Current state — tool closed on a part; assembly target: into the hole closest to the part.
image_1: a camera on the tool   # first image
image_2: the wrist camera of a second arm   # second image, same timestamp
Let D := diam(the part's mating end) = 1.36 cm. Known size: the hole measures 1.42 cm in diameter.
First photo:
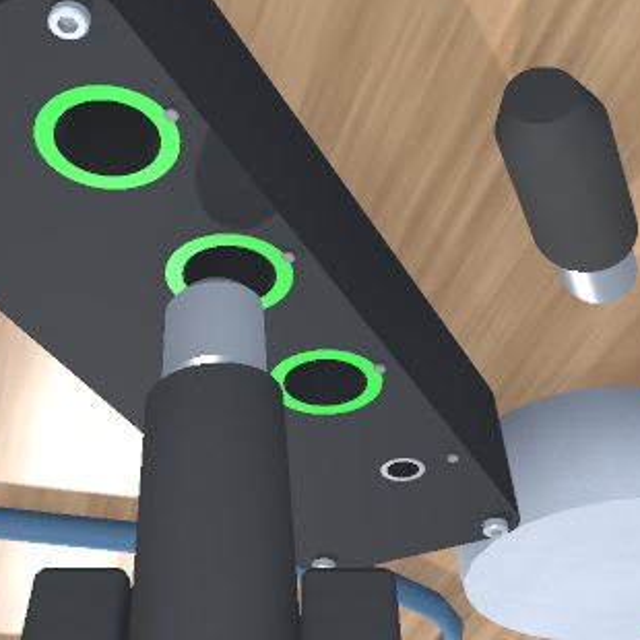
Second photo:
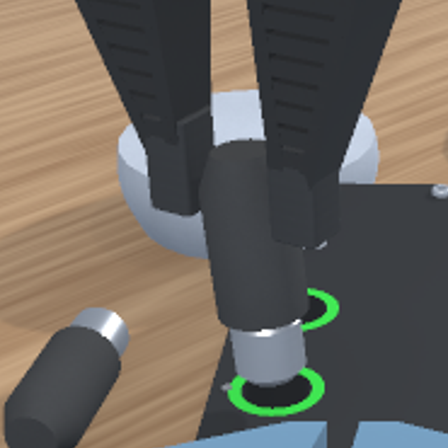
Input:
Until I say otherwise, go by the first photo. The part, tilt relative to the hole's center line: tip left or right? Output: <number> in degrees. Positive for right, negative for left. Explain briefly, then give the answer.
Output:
Tip at (214, 298)
30 mm back along its center line: (215, 555)
If it were straight, that would be at (192, 555)
The difference has a component of 22.8 px right
At about 9.18 px/mm, that's 22.8 / 9.18 = 2.5 mm
Its rear end leans asin(2.5 / 30) = 5° that way, so its tip points left
=> -5
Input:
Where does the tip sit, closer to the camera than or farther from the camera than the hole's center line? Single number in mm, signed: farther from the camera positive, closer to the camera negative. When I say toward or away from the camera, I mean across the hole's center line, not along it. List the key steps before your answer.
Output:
The first photo: tip at (214, 298), hole at (229, 275)
The second photo: tip at (272, 374), hole at (276, 389)
Let g be the gap along the axis, d the offset away from the first photo's camera, and s the offset to the right in the first photo
s ≈ -1.9 mm
In the first photo it looks 3.0 mm out along the axis: 0.82 g + 0.57 d = 3.0
In the second photo it looks -0.6 mm across the axis (right is positive): 0.67 d - 0.74 s = -0.6
Solving: g = 5.7 mm, d = -3.0 mm
=> -3.0
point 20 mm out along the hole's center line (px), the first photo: (219, 418)
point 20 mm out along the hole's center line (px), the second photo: (270, 300)
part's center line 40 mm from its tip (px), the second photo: (245, 182)
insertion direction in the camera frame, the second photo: [0.01, 0.87, 0.50]
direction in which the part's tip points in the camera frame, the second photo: [0.08, 0.89, 0.46]
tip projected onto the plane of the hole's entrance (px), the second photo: (274, 398)
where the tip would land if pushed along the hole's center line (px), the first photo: (217, 262)
